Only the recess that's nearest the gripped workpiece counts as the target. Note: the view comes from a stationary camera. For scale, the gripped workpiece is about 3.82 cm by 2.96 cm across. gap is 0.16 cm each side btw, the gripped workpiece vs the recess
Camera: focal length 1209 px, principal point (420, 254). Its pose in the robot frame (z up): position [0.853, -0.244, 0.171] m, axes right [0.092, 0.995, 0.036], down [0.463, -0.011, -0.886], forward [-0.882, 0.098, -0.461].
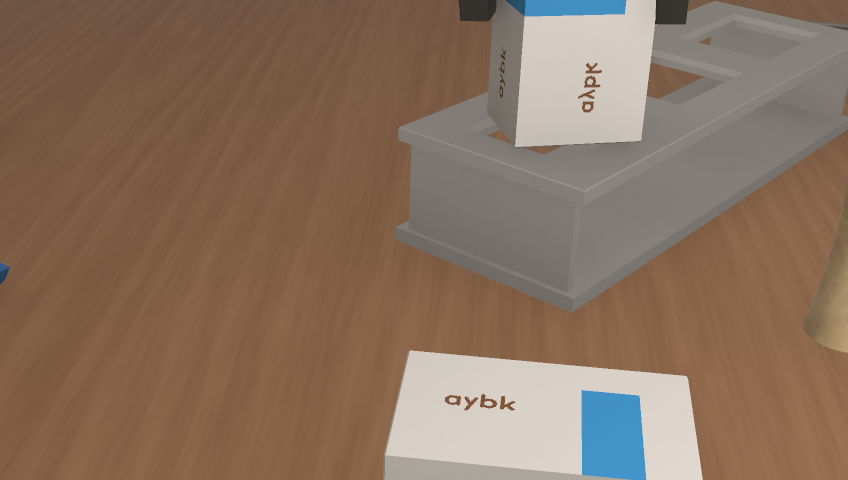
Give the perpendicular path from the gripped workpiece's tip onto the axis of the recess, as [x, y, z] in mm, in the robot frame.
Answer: [-7.0, 0.3, 0.0]
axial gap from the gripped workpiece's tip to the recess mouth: 1.7 mm

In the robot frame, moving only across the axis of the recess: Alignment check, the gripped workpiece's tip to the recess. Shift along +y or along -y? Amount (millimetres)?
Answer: +y, 0.3 mm

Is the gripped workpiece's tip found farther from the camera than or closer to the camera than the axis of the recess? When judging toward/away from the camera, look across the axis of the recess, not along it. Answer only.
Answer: closer
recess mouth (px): (557, 124)
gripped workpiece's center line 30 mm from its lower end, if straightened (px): (571, 30)

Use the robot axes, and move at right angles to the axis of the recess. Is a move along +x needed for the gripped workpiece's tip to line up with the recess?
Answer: no
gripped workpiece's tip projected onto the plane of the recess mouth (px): (561, 133)
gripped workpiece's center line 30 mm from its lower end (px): (570, 29)

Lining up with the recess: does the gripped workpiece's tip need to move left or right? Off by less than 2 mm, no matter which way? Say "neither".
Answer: neither
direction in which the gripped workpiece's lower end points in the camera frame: [-0.03, 0.90, 0.43]

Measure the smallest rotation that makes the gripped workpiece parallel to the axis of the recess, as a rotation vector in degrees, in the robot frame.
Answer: [0, 2, 0]

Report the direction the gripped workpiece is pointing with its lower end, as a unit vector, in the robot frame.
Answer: [0.04, 0.00, -1.00]

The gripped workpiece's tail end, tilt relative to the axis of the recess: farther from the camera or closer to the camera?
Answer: farther

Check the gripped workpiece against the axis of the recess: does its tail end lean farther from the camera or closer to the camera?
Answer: farther
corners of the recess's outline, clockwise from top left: (473, 128), (551, 94), (639, 121), (565, 158)
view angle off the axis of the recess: 69 deg

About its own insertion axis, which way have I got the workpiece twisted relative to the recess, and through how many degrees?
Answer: Clockwise, through 37 degrees.
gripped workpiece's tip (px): (561, 127)
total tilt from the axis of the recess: 2 deg
